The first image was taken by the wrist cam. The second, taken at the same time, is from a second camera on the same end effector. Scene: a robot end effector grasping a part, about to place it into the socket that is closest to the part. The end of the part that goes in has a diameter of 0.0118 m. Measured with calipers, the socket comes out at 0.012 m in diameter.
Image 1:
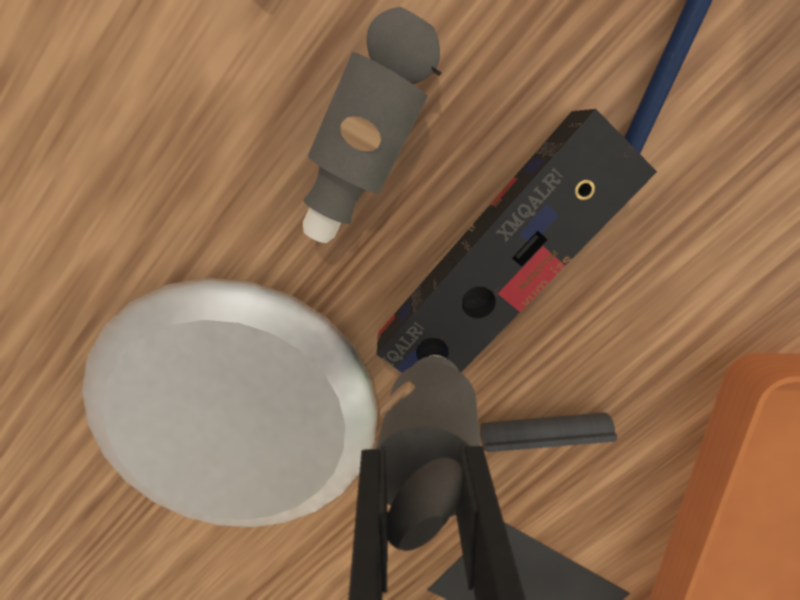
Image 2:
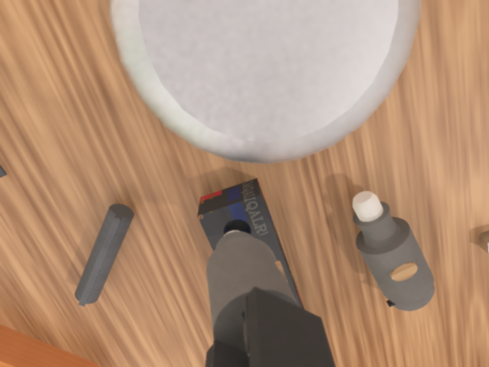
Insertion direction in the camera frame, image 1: [-0.02, -0.36, 0.93]
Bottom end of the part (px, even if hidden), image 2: (233, 240)
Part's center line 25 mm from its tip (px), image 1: (432, 404)
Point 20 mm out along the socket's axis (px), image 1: (437, 381)
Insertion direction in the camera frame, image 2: [-0.04, -0.39, 0.92]

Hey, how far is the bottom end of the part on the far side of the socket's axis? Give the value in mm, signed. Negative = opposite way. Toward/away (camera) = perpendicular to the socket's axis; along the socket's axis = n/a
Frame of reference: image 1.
2
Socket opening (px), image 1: (432, 352)
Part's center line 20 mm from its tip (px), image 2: (240, 263)
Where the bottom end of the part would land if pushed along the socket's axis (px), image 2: (233, 231)

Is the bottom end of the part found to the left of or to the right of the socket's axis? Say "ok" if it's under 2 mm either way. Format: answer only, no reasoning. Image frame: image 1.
ok

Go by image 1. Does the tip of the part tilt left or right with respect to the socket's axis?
Right

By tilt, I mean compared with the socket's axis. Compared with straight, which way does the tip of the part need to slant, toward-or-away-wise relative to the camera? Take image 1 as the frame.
Toward the camera
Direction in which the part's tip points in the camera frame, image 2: [-0.15, -0.30, 0.94]
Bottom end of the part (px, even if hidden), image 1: (435, 367)
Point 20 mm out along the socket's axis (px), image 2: (238, 257)
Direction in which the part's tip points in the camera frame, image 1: [0.12, -0.30, 0.95]
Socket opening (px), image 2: (237, 231)
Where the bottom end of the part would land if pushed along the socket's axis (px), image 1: (434, 356)
